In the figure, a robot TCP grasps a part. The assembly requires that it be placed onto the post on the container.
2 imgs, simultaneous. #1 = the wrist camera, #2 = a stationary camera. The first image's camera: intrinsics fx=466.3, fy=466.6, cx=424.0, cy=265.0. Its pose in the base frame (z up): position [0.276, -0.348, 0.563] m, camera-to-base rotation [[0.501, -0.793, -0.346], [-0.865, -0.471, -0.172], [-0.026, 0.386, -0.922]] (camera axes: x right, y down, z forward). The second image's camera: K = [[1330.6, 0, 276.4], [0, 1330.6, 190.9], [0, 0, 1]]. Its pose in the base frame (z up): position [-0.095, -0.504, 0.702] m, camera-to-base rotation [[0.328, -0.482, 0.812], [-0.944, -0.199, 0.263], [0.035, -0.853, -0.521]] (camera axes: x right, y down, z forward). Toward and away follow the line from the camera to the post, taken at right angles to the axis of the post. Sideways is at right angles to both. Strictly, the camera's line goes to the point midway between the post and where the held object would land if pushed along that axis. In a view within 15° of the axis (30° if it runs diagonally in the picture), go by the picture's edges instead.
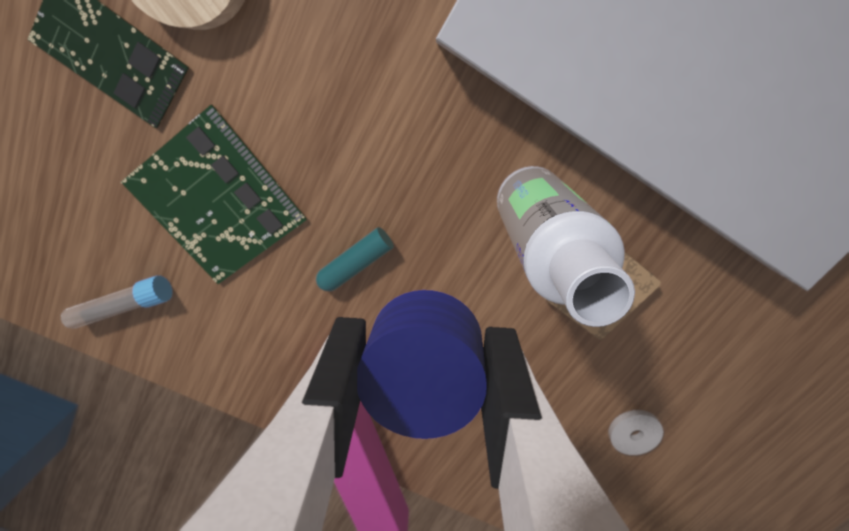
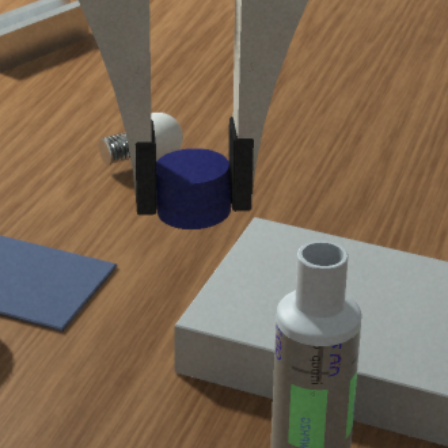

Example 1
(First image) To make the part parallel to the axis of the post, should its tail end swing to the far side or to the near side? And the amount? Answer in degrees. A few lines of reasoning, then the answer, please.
If it were straight, the part would be seen about 32° from end-on
It's seen about 29° from end-on
Its tail end leans 32 - 29 = 3° to the near side, so its leading end points to the far side
So: 3° to the far side
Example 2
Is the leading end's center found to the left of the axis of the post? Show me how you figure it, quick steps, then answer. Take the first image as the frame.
Leading end at (426, 340), post at (600, 297)
Gap along the axis ≈ 20.3 mm
Pushed straight on, it lands at (428, 296)
Its miss has a component of 162.8 px left
Scale that way ≈ 4.11 px/mm
Offset = 162.8 / 4.11 = 39.6 mm
So: yes
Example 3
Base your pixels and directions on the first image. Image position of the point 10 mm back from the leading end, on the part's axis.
(423, 366)
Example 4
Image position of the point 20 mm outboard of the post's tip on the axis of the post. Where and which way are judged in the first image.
(632, 341)
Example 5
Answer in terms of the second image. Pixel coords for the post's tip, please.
(322, 254)
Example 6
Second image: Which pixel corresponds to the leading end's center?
(194, 211)
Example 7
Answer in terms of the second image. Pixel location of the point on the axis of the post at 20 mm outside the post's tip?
(326, 202)
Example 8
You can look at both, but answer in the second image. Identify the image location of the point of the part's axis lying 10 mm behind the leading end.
(192, 183)
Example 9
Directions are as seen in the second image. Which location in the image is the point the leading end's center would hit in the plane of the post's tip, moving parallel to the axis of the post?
(194, 264)
